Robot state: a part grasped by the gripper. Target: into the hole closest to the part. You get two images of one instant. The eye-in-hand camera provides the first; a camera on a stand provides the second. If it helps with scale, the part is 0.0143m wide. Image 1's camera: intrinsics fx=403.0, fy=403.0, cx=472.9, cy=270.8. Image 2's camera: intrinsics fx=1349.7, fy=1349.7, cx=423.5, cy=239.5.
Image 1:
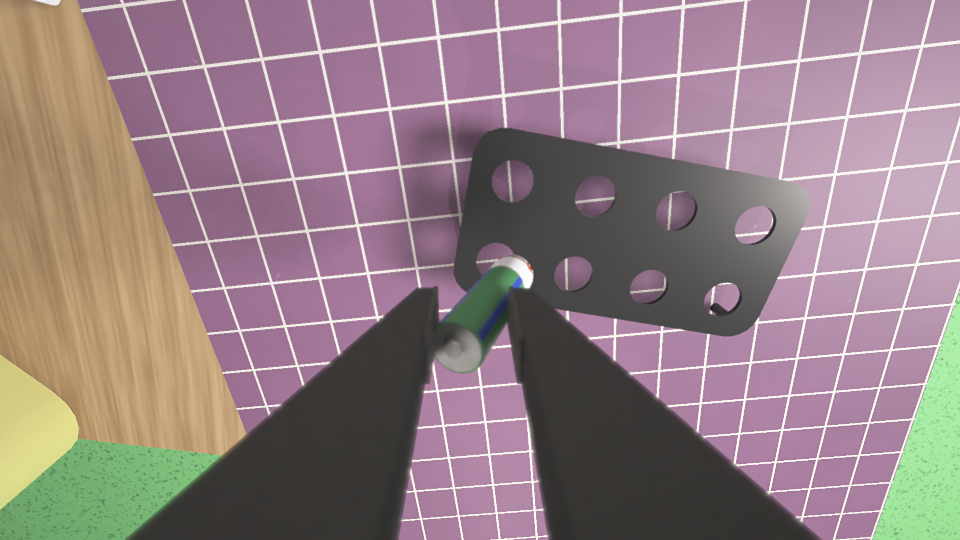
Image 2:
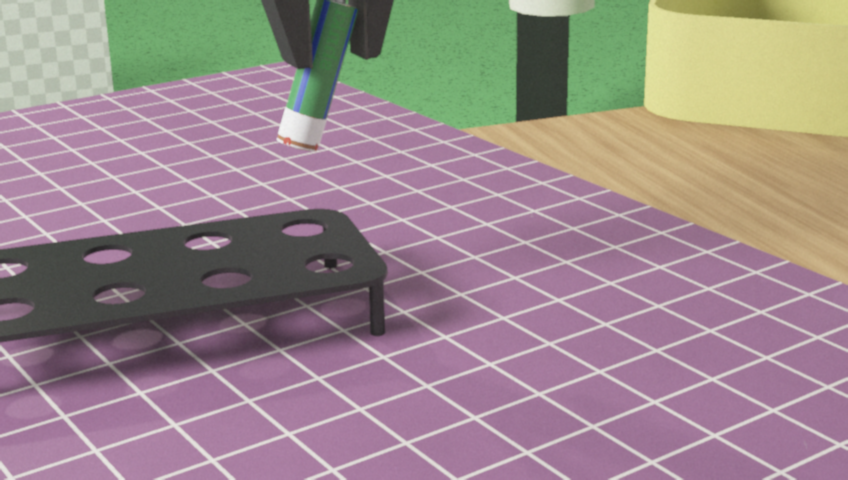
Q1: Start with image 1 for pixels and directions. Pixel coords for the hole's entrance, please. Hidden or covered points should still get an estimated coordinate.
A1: (495, 261)
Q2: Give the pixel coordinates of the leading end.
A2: (512, 273)
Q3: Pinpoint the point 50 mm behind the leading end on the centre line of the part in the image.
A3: (455, 348)
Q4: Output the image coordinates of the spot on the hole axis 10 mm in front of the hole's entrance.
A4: (497, 269)
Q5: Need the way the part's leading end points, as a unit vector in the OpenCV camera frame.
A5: [0.36, -0.35, 0.87]
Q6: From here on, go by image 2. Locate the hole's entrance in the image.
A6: (304, 227)
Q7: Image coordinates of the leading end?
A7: (297, 145)
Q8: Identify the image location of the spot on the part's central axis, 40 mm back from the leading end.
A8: (329, 31)
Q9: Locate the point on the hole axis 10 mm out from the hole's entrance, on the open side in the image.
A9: (302, 200)
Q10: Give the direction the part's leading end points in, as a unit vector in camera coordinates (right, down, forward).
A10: [-0.29, 0.94, 0.18]
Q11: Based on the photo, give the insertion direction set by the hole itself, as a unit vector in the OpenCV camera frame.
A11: [0.02, 0.93, 0.37]
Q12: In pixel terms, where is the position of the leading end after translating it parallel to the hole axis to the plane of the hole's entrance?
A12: (301, 235)
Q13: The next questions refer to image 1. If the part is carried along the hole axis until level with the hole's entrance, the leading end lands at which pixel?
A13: (505, 245)
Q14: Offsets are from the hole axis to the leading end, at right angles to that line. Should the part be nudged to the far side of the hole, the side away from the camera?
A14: Yes
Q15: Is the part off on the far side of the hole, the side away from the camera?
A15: No
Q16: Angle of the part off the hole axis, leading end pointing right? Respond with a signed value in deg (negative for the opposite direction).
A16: 21
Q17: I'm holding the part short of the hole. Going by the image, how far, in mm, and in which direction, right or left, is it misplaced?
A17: 5.4 mm, right
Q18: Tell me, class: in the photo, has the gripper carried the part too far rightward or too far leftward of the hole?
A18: It has carried it too far rightward.
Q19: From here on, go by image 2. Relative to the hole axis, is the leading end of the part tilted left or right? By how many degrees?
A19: left, 19°
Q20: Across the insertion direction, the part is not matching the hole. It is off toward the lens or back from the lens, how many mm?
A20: Toward the lens, 8.1 mm.
